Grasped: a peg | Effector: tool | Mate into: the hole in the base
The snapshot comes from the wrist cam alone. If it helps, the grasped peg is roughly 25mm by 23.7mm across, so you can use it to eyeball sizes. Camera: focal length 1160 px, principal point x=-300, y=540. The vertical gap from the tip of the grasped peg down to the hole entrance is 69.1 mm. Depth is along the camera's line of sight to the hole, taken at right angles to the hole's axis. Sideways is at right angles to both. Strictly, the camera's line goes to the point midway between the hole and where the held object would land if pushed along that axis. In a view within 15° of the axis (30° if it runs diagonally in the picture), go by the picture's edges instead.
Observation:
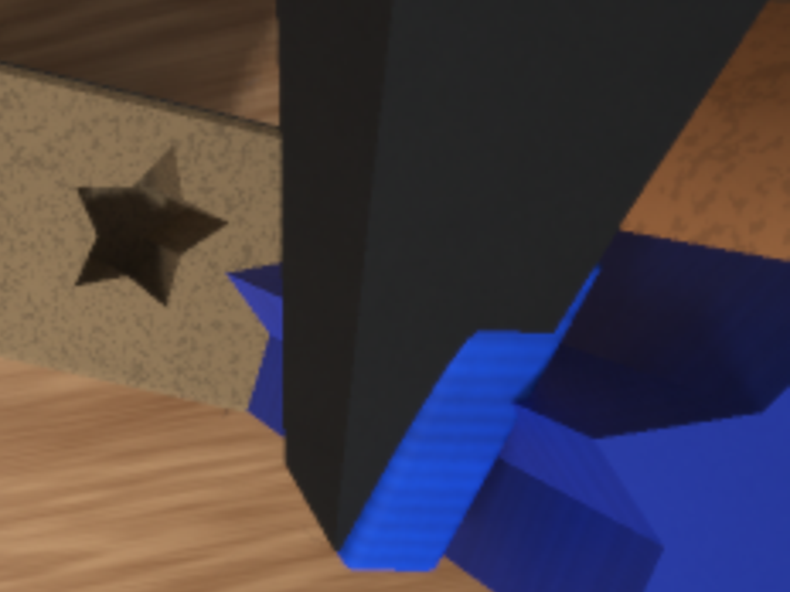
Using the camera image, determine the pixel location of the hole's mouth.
x=143, y=231
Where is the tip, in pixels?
x=341, y=314
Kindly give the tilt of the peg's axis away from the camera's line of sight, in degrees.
26
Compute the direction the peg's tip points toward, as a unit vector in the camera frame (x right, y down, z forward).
[0.08, -0.37, 0.93]
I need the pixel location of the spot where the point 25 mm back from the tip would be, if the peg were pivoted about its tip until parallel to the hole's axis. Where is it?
x=477, y=375
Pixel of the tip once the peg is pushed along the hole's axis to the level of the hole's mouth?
x=141, y=225
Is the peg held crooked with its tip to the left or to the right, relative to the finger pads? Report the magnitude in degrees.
2° right
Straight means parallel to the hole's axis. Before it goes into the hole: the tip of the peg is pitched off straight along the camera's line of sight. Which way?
Away from the lens
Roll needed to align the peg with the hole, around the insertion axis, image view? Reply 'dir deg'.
cw 12
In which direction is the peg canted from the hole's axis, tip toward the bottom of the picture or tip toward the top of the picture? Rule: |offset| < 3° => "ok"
ok
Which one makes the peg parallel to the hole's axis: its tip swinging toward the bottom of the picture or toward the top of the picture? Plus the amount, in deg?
0°
